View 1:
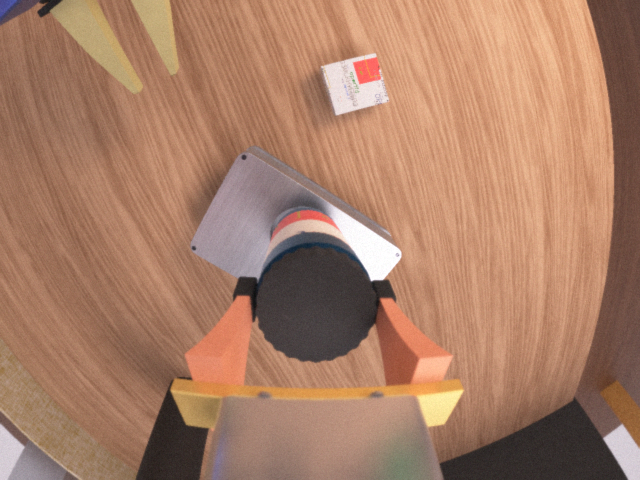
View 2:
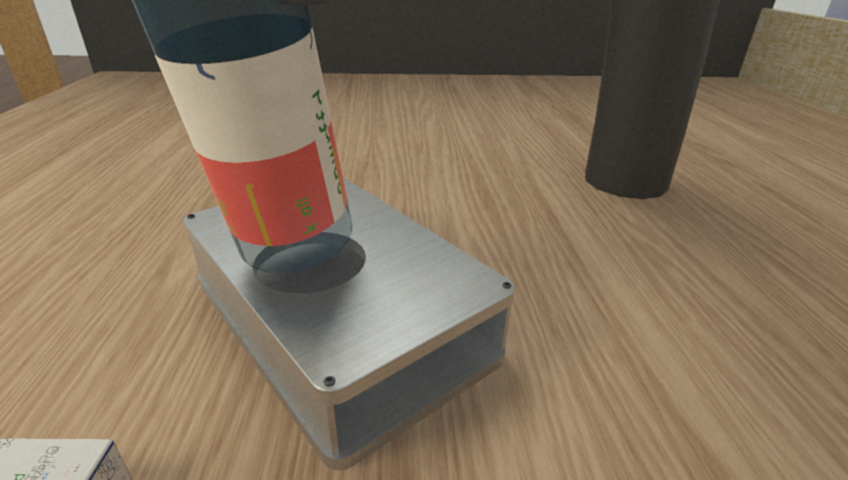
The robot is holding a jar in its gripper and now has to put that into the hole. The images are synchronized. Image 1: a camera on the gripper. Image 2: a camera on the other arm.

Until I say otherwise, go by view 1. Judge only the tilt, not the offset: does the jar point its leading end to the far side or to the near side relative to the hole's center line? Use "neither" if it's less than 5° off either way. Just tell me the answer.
Far side
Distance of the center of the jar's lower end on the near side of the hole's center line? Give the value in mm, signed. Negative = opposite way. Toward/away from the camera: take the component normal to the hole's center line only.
+4
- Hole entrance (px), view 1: [302, 237]
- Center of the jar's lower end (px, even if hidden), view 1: [306, 240]
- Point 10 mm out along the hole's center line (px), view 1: [301, 242]
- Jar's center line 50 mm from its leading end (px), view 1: [308, 257]
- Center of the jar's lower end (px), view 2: [296, 236]
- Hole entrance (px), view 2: [310, 259]
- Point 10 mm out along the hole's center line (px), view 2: [308, 243]
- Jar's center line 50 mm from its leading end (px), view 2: [270, 149]
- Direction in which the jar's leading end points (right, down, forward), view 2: [0.06, 0.76, 0.65]
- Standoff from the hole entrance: 16 mm
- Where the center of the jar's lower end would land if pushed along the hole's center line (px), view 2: [300, 262]
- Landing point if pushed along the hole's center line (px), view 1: [306, 233]
